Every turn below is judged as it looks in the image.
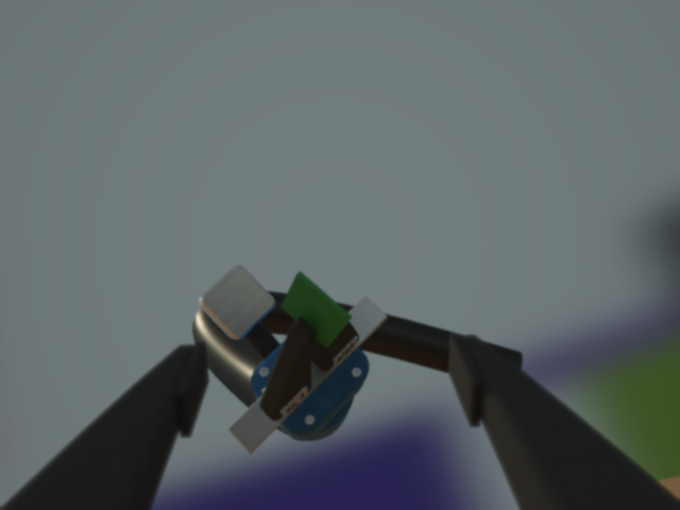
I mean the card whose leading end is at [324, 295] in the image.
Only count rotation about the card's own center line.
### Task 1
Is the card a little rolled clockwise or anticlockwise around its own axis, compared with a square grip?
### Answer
anticlockwise
